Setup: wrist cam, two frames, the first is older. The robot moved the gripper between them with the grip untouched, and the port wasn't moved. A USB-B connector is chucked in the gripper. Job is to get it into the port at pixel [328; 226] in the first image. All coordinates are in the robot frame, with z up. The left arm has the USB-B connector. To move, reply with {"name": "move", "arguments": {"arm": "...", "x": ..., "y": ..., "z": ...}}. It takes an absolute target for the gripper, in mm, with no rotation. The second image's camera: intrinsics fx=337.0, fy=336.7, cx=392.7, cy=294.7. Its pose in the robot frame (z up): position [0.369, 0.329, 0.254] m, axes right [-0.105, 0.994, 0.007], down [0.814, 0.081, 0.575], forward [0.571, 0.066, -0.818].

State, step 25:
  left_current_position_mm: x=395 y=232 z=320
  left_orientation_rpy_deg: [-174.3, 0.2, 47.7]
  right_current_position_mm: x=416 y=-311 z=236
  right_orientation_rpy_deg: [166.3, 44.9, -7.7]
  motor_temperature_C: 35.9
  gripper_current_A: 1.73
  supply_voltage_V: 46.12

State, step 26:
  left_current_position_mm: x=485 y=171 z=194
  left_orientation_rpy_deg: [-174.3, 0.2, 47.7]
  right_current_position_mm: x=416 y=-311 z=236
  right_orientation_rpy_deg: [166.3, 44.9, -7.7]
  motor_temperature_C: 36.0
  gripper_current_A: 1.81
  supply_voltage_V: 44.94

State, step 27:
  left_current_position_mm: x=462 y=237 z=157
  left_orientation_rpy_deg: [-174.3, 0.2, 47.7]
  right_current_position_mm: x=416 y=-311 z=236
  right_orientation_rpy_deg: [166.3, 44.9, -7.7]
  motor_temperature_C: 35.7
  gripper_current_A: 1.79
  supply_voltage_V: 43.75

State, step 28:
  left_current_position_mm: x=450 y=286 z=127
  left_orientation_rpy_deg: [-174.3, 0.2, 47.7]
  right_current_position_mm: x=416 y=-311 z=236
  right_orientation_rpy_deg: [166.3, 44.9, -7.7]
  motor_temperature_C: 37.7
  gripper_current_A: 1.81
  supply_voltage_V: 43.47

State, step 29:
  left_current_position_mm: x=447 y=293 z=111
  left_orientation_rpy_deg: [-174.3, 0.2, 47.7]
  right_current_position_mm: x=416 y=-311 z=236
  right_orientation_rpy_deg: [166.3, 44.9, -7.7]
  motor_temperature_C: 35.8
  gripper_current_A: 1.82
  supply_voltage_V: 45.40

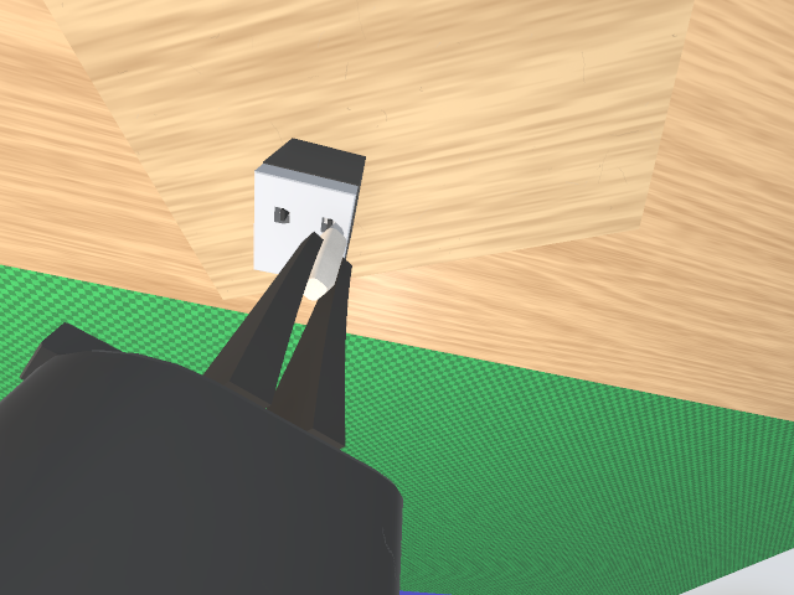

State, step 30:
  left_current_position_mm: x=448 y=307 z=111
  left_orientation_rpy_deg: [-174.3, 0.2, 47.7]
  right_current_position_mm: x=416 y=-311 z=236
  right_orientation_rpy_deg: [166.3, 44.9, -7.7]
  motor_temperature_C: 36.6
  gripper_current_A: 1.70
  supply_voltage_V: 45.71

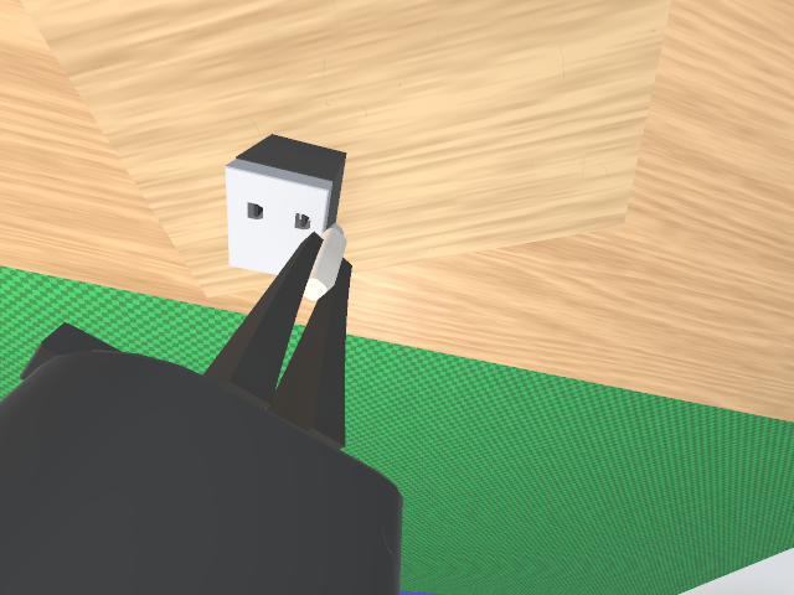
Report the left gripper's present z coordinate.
111 mm
